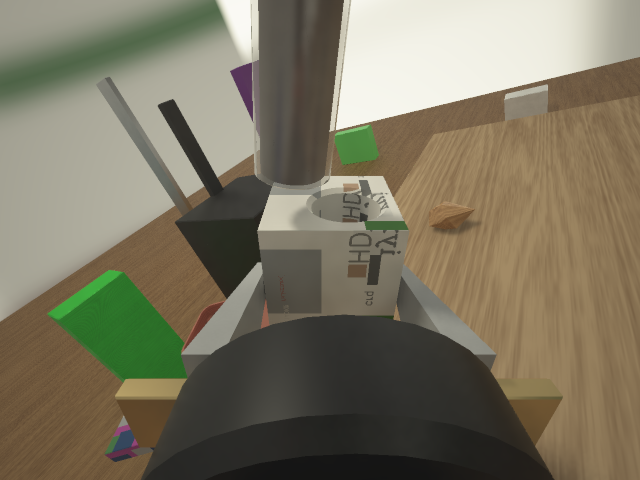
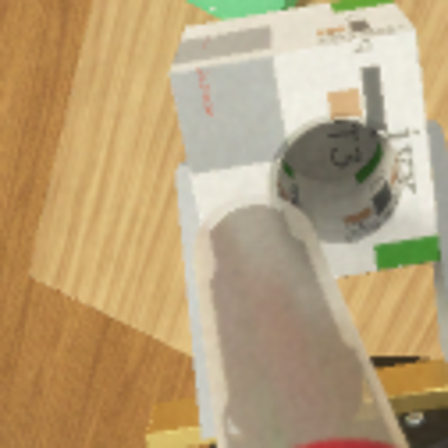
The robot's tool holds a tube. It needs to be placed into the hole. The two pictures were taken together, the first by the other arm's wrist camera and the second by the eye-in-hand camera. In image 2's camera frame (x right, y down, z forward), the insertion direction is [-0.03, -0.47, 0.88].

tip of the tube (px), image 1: x=292, y=175
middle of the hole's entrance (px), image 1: x=346, y=203
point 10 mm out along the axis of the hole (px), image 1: x=347, y=180
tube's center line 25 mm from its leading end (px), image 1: x=296, y=102
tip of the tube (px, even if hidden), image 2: x=255, y=253
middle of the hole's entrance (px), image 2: x=340, y=186
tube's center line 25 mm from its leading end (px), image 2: x=267, y=297
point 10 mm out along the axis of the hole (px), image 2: x=343, y=199
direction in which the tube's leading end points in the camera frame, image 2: [-0.13, -0.47, 0.87]
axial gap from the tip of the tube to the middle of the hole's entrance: 14.7 mm
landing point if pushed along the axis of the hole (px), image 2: x=255, y=231
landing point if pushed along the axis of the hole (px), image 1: x=294, y=211
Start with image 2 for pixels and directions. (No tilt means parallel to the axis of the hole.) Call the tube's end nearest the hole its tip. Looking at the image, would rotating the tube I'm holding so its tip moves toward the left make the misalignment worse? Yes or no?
Yes
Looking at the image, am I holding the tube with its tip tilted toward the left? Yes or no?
Yes
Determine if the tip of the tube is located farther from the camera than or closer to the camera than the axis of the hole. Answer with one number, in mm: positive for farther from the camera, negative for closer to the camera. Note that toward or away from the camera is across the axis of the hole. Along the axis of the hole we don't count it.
8.7
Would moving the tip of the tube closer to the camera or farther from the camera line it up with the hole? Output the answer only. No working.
closer
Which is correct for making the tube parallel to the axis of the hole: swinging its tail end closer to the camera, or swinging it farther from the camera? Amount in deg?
1° closer
